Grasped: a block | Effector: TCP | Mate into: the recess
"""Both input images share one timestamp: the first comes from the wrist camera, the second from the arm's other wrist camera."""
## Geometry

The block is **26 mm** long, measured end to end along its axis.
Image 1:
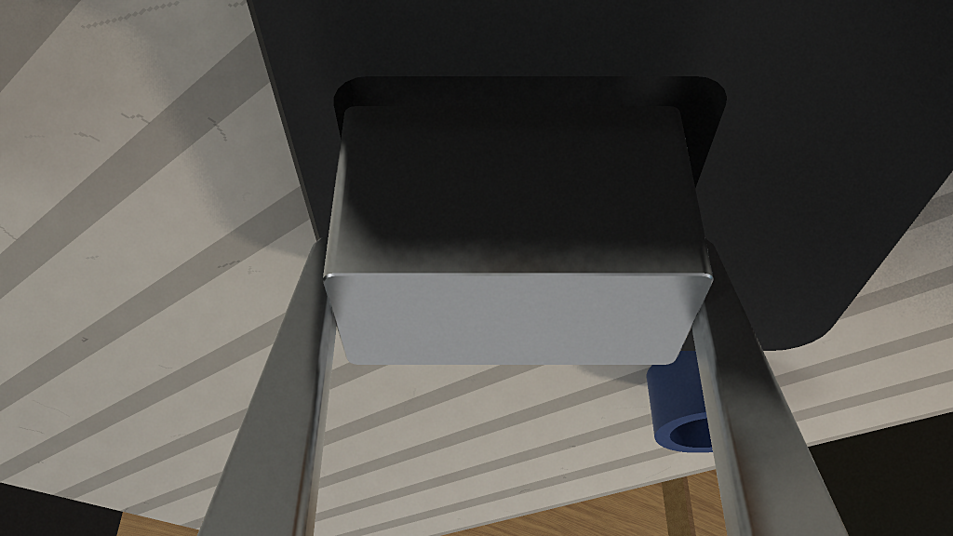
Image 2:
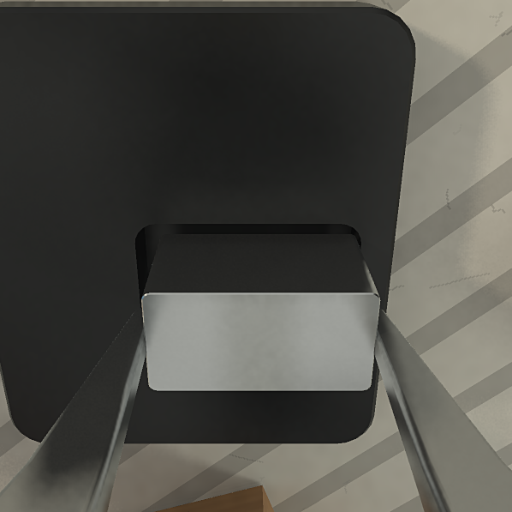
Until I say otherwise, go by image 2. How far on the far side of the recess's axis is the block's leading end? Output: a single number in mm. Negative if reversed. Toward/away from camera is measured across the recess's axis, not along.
-1.1

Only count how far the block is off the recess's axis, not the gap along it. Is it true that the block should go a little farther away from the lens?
Yes

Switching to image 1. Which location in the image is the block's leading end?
[509, 162]

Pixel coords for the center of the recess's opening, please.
[525, 155]

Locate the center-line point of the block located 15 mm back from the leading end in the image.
[512, 251]

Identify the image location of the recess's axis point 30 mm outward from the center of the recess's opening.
[534, 350]

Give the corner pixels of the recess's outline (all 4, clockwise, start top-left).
[327, 76], [736, 76], [684, 219], [357, 219]

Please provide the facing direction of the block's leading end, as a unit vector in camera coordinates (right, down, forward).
[0.00, -0.83, 0.55]

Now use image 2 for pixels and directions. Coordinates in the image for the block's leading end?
[257, 277]

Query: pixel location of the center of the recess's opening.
[248, 281]

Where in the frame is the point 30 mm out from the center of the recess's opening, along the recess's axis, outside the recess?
[248, 363]

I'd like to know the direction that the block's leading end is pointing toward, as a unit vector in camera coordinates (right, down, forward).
[0.00, -0.42, 0.91]

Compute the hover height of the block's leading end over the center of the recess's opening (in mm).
0.2

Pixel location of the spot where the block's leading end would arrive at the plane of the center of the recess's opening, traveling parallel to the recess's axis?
[257, 277]

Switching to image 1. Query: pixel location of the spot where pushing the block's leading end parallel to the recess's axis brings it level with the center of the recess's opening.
[509, 161]

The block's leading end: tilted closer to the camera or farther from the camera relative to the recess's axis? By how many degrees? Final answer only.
0.1° closer

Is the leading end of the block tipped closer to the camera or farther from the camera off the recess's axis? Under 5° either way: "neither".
neither

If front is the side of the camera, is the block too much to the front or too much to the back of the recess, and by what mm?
Too much to the back, 1.0 mm.

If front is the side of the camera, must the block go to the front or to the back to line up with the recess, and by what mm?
To the front, 1.0 mm.
